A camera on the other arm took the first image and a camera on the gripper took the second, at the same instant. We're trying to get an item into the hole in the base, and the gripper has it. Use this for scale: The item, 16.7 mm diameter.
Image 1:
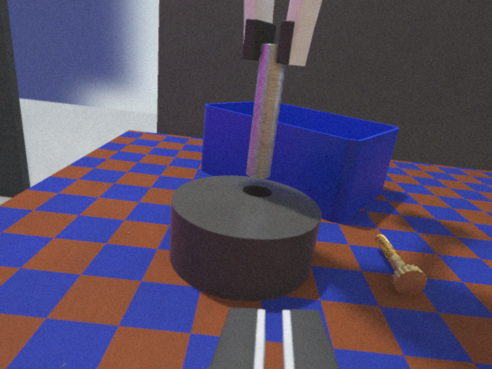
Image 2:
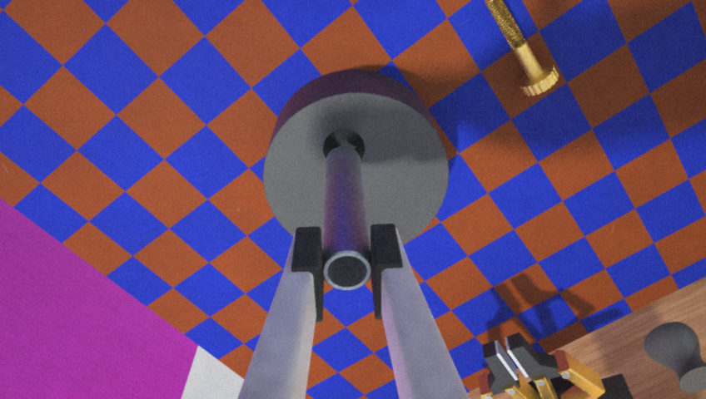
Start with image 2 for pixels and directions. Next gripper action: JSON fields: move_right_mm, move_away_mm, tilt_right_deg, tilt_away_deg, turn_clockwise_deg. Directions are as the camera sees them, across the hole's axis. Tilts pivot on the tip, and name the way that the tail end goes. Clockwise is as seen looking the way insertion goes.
{"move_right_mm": 0.5, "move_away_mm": -1.1, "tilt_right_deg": 0, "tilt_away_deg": 0, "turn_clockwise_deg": 0}
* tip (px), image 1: (258, 174)
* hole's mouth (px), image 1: (257, 191)
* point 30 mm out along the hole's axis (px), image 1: (262, 150)
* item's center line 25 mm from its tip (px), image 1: (262, 139)
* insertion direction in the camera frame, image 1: [-0.11, 0.93, 0.35]
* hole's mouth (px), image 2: (343, 148)
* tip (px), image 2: (343, 161)
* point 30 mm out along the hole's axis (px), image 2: (344, 176)
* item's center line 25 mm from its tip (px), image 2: (344, 186)
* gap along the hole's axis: 13 mm
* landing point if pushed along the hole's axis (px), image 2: (342, 150)
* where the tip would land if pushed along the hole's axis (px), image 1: (255, 191)

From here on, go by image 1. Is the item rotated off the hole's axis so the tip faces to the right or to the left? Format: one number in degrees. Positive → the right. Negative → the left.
0

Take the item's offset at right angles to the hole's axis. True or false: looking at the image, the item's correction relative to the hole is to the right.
True

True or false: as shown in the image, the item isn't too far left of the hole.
False
